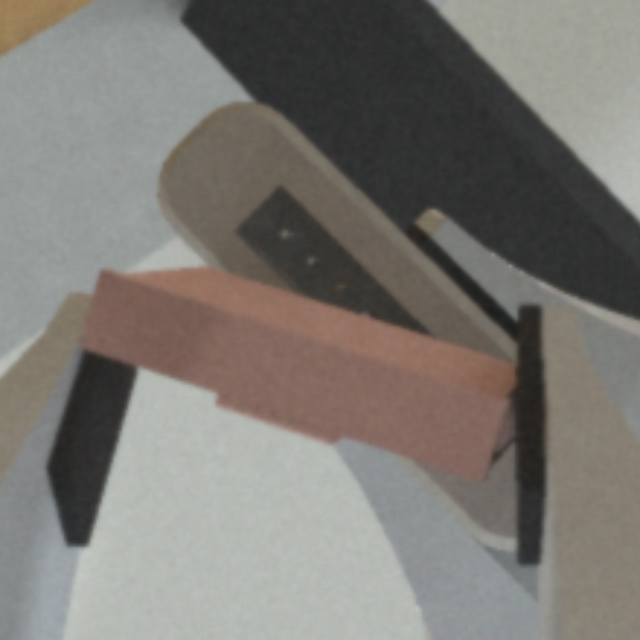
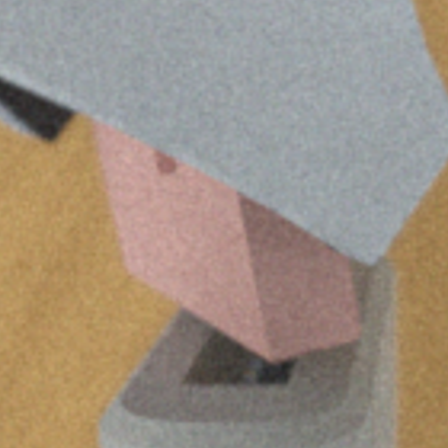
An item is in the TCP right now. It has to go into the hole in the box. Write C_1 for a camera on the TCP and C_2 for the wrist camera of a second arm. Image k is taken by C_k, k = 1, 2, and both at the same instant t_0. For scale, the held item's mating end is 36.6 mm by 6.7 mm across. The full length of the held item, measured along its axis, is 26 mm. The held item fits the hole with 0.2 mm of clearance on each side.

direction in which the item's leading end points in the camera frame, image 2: [0.17, 0.93, 0.34]

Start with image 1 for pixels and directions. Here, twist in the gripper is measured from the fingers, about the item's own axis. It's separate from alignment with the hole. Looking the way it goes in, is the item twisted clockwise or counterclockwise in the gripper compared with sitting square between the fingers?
It's twisted clockwise in the gripper.

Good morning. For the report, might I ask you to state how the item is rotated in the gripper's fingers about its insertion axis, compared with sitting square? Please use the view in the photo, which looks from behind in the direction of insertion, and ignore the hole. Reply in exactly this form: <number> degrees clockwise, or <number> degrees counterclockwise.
15 degrees clockwise

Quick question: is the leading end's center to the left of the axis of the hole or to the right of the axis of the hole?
left

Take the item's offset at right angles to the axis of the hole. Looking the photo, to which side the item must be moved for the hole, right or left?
Right

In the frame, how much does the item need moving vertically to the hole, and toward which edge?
2.1 mm, toward the top edge

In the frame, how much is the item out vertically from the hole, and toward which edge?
2.1 mm, toward the bottom edge
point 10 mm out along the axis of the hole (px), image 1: [361, 320]

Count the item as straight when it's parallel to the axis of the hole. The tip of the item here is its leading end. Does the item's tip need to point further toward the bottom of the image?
Yes

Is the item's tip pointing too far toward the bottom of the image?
No
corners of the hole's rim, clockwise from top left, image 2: [251, 265], [331, 265], [287, 385], [179, 384]
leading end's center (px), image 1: [357, 347]
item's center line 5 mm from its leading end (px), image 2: [217, 240]
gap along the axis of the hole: 1.2 mm
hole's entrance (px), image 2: [266, 316]
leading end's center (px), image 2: [230, 302]
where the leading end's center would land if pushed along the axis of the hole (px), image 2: [230, 317]
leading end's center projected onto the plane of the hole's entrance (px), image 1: [359, 347]
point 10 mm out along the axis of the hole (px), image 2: [262, 188]

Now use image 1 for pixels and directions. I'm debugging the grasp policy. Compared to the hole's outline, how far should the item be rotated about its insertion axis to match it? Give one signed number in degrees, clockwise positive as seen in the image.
27°

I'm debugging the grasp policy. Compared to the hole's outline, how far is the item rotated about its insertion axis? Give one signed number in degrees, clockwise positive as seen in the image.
-27°
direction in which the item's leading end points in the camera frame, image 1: [0.22, 0.01, 0.98]
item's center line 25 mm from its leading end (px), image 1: [288, 372]
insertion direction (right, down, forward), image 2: [0.01, 0.95, 0.31]
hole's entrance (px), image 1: [376, 327]
